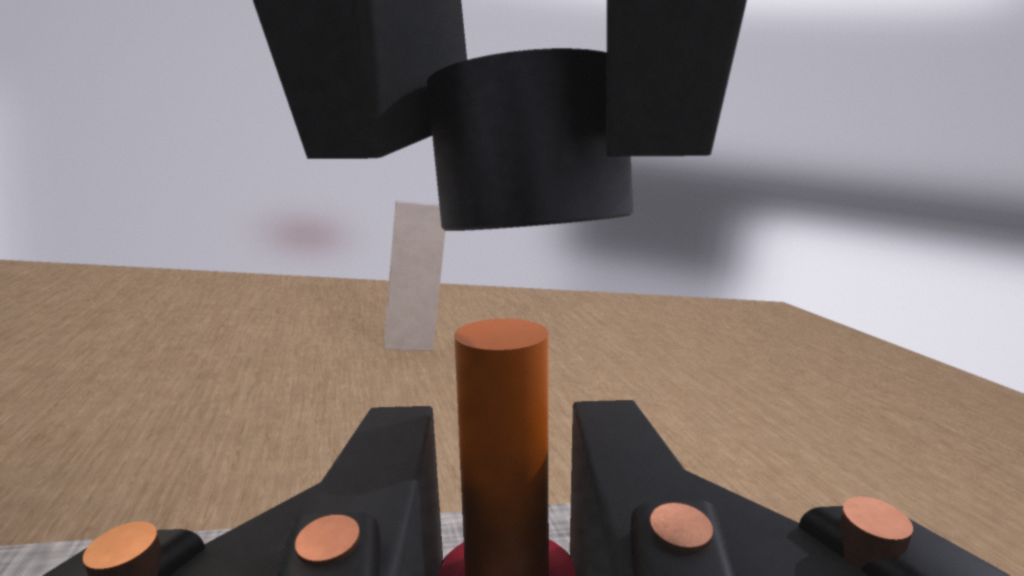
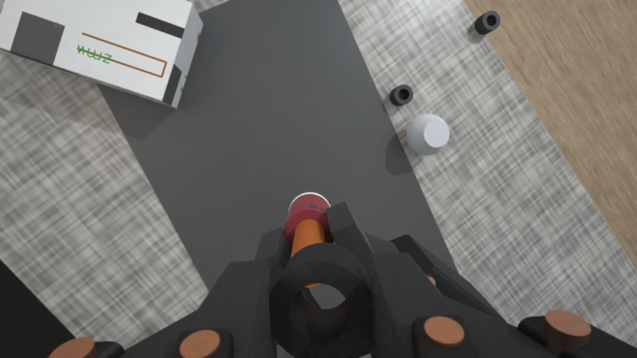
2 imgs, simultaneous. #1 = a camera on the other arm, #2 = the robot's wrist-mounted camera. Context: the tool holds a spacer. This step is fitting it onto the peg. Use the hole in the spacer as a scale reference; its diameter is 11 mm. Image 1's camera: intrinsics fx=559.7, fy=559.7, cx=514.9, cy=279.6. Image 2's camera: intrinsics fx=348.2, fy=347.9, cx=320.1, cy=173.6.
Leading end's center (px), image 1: (537, 222)
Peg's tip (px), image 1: (501, 332)
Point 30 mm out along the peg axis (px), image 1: (494, 28)
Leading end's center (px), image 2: (324, 285)
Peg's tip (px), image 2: (308, 269)
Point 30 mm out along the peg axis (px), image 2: (306, 338)
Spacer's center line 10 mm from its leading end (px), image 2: (321, 303)
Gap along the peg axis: 11.8 mm
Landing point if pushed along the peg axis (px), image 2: (323, 264)
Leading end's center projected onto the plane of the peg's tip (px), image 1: (537, 333)
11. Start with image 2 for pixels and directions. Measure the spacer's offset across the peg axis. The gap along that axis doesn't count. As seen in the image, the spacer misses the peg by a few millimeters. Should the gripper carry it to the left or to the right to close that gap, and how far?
To the left, 3.7 mm
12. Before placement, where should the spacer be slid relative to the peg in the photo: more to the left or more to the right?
It should be slid more to the left.
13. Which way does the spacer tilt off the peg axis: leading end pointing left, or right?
Right
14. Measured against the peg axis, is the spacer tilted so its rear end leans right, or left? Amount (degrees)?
Left, 6°
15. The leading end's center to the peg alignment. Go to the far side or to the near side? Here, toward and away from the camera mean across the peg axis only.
Far side
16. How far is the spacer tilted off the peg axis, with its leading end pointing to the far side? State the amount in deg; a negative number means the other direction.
5
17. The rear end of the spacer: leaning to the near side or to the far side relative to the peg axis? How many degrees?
Near side, 5°
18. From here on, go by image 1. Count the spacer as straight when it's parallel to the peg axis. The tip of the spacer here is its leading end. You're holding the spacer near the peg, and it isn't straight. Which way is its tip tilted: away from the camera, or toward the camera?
toward
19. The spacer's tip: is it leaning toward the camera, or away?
toward
